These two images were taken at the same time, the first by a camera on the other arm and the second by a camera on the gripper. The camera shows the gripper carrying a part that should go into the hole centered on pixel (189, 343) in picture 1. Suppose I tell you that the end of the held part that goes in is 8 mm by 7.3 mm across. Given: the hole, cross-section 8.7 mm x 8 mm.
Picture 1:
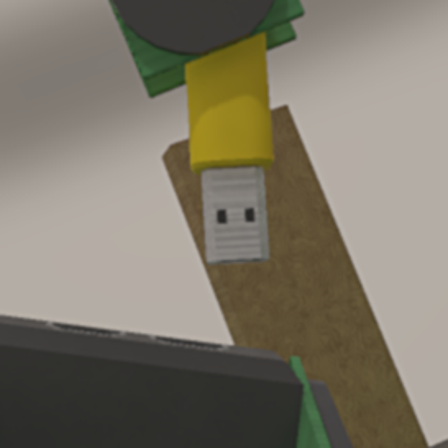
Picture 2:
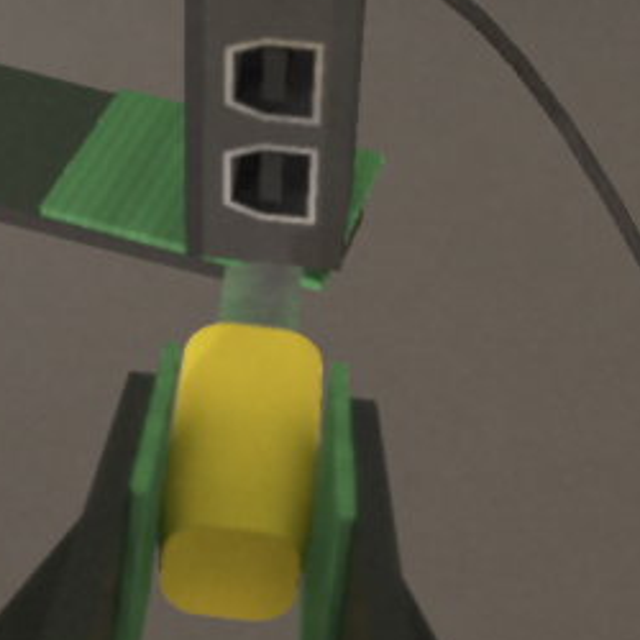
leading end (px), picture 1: [237, 262]
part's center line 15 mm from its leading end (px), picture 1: [230, 146]
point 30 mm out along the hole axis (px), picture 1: [219, 109]
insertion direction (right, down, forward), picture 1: [-0.13, 0.98, -0.12]
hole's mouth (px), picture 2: [270, 182]
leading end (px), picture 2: [260, 294]
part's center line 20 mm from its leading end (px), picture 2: [245, 427]
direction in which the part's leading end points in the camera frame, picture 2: [0.03, -0.41, 0.91]
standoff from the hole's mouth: 11 mm
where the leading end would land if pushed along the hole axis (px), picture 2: [274, 218]
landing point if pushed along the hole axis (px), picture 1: [227, 347]

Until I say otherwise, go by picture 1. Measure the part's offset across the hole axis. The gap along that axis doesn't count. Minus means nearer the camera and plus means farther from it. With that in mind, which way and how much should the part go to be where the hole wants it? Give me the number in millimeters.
-1 mm

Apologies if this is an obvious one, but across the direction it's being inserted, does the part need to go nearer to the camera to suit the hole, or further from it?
nearer

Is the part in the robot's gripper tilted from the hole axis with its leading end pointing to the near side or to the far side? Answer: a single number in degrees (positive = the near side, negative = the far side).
3

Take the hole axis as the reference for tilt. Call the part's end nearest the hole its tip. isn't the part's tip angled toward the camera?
yes

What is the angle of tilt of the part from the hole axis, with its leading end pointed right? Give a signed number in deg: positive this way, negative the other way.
11

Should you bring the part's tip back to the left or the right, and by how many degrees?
The left, 11°

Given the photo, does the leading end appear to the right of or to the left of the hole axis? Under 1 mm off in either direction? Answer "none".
right
